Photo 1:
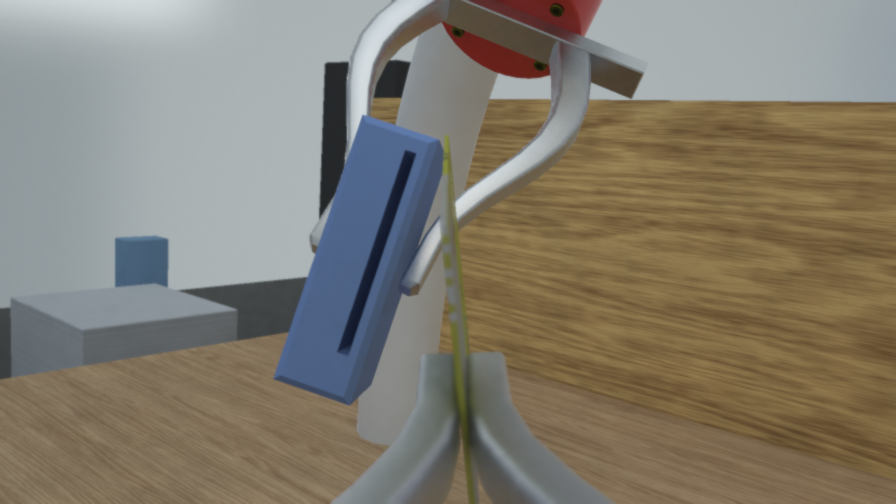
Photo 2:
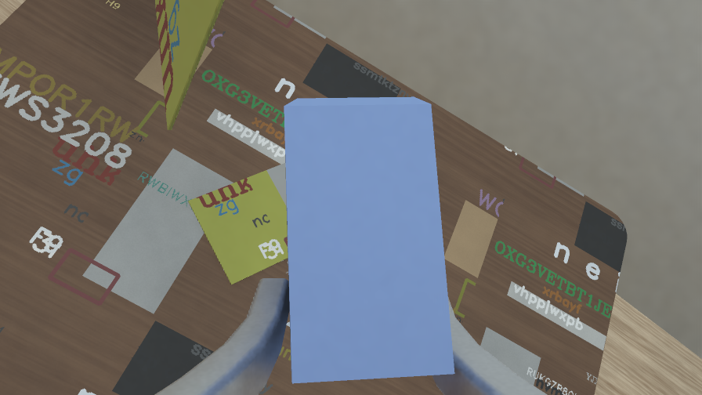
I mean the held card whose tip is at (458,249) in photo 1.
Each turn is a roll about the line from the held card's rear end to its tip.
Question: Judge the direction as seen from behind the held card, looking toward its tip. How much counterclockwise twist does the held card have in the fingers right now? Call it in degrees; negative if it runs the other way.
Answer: 4
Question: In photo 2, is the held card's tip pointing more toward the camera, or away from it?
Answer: Toward
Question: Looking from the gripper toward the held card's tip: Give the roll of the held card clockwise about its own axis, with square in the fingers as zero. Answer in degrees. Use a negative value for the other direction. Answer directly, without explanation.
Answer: -4
